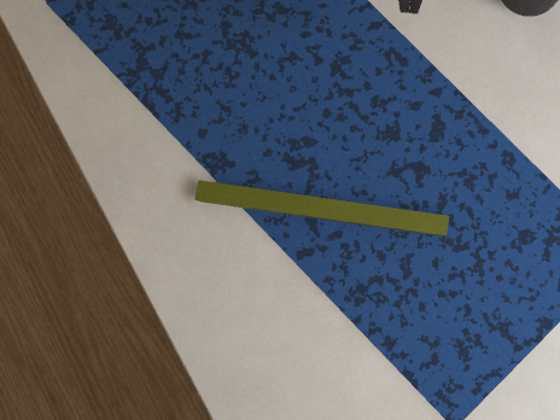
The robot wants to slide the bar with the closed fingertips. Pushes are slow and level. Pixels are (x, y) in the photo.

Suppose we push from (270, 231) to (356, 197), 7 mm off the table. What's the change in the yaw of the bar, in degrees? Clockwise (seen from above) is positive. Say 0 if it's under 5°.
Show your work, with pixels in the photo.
In the photo, it goes mostly right.
The center of mass is at (322, 208).
The push's line passes through the center of mass.
Pushing right, through the center of mass, slides it with almost no turn.
Answer: 0
